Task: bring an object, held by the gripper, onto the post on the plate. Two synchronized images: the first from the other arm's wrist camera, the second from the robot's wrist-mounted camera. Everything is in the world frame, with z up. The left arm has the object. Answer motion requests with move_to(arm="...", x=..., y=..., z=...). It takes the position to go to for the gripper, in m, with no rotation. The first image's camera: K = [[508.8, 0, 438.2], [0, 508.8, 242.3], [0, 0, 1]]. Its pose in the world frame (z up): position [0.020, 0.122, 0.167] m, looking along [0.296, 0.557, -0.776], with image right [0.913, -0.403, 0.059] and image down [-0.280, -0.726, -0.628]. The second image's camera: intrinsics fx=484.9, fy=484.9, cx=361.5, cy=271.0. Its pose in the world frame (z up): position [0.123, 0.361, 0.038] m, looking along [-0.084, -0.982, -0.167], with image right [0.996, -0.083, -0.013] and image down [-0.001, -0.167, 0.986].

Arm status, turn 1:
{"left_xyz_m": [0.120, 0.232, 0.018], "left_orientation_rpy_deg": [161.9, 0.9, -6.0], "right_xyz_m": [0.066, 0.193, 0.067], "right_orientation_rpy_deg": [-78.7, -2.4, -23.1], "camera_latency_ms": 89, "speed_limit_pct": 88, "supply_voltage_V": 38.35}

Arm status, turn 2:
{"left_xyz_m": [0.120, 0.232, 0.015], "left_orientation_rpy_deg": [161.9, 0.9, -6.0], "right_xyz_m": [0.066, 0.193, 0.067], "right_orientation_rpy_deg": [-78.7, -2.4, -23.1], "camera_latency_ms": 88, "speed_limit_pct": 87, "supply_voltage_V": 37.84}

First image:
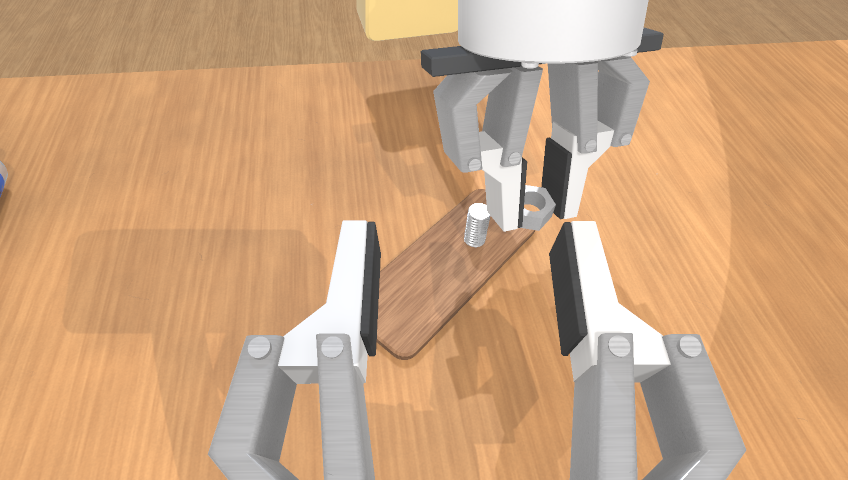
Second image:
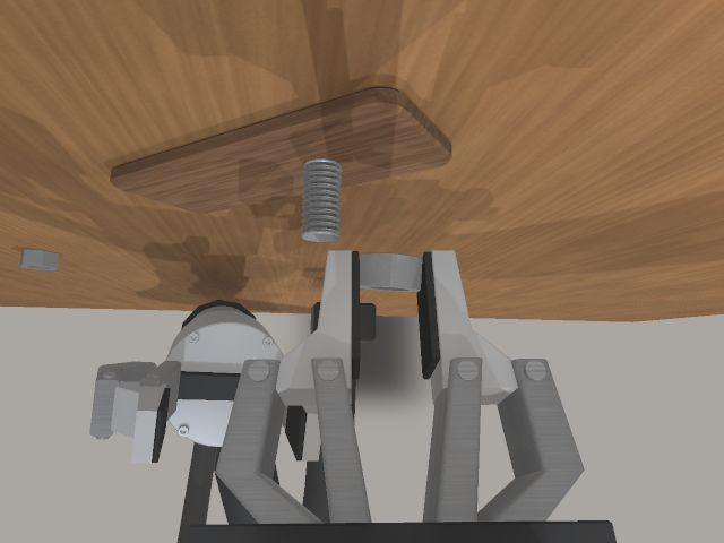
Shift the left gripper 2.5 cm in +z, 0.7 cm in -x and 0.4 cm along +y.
move_to(arm="left", x=0.113, y=0.236, z=0.040)

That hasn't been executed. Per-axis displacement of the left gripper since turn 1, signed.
[0.000, 0.000, -0.003]
